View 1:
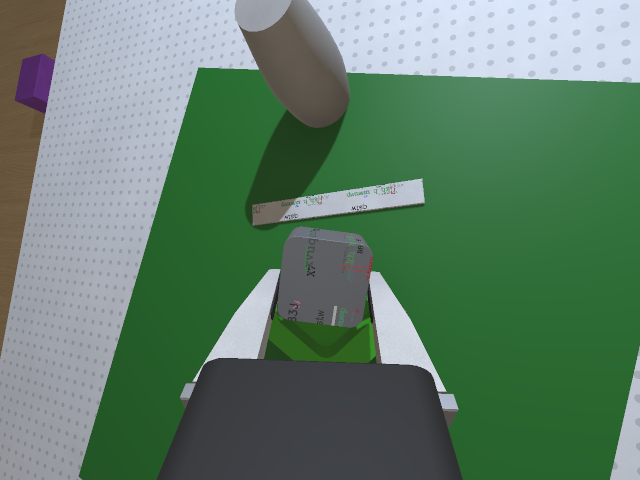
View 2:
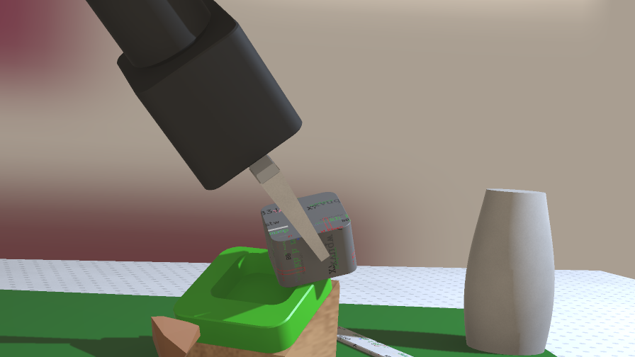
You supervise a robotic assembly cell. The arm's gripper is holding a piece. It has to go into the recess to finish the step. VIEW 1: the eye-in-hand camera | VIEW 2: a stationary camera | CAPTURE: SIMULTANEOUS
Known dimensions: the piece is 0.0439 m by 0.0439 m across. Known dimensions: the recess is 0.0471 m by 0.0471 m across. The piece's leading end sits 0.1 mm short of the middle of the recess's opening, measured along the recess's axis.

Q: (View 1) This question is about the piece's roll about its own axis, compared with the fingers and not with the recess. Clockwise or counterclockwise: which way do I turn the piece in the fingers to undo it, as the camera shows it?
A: counterclockwise
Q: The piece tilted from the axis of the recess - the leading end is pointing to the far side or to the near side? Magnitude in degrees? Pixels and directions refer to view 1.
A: 0°
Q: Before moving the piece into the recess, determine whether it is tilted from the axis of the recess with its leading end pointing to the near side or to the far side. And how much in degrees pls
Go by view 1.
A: 0°
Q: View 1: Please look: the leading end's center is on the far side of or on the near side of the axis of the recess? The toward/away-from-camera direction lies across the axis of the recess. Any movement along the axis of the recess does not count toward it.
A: near side
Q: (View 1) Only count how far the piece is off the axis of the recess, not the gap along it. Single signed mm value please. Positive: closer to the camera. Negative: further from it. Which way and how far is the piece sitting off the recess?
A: 30
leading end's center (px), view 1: (323, 266)
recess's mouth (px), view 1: (325, 313)
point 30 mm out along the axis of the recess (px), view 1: (326, 339)
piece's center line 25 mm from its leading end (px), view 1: (324, 280)
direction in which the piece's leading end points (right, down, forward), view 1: [0.01, -0.20, 0.98]
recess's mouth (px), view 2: (262, 277)
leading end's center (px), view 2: (312, 261)
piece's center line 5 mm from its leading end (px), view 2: (310, 253)
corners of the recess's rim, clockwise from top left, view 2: (243, 251), (318, 259), (282, 306), (204, 296)
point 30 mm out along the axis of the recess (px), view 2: (253, 230)
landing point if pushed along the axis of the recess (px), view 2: (312, 261)
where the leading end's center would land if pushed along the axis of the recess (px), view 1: (323, 266)
